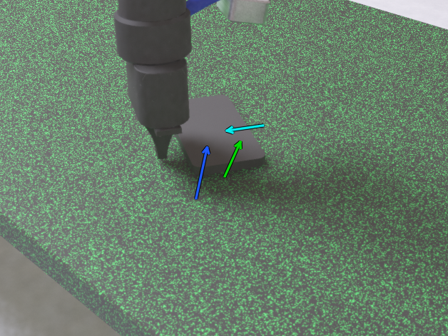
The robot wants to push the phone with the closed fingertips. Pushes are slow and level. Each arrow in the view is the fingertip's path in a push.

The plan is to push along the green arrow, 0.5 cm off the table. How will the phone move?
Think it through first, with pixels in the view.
The push goes from (224, 176) to (240, 142).
In the view, it goes mostly up.
The center of mass is at (211, 131).
The push's line passes right of the center of mass.
Pushing up, right of the center of mass, turns it counterclockwise.
Answer: It slides, and turns counterclockwise by about 15° (seen from above).
